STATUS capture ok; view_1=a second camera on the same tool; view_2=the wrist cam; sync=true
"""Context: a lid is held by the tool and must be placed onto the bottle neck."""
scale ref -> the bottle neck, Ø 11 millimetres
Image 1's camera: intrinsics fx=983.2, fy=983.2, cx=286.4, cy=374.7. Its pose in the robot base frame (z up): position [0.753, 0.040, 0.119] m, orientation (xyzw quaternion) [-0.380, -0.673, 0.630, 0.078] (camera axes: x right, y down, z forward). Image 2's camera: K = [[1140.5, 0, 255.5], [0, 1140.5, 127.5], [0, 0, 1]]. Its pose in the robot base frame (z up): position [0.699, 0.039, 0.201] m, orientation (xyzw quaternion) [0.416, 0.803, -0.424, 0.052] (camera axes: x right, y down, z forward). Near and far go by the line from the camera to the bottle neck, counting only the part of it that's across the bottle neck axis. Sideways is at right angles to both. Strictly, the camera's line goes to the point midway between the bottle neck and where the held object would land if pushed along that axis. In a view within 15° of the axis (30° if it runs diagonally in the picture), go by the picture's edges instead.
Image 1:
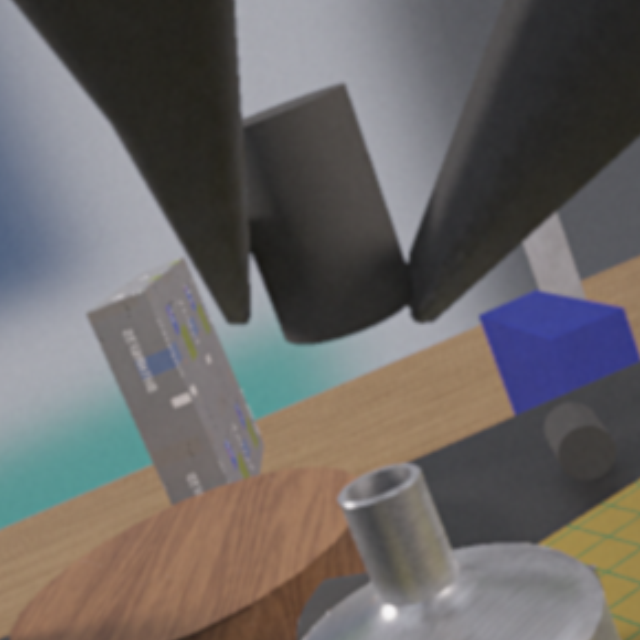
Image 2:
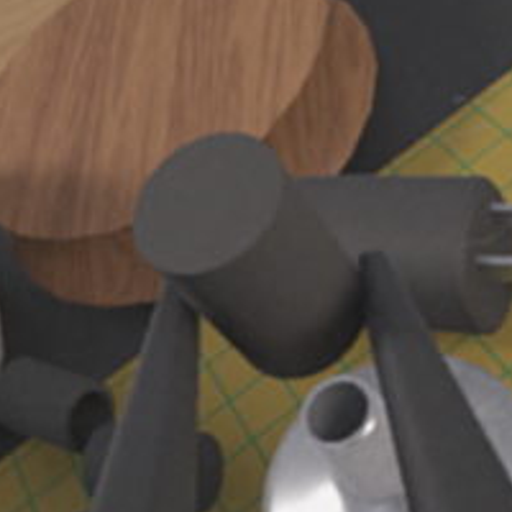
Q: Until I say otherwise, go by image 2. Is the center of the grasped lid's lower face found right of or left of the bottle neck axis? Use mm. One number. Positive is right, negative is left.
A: 4.0

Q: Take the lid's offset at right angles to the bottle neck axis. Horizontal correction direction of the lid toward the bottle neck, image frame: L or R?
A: L

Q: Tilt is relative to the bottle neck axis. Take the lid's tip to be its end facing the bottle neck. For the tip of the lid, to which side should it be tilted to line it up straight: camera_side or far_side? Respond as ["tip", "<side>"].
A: ["tip", "camera_side"]

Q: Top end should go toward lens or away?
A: away
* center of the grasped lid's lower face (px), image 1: (350, 315)
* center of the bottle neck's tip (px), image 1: (378, 483)
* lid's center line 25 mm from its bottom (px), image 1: (277, 115)
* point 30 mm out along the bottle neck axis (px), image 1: (288, 260)
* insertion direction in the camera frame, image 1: [0.37, 0.91, 0.19]
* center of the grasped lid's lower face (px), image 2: (301, 314)
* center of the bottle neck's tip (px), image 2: (337, 411)
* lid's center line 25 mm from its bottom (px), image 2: (208, 203)
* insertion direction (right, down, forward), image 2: [0.44, 0.64, 0.63]
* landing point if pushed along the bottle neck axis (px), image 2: (368, 401)
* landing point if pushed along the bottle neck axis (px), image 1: (411, 470)
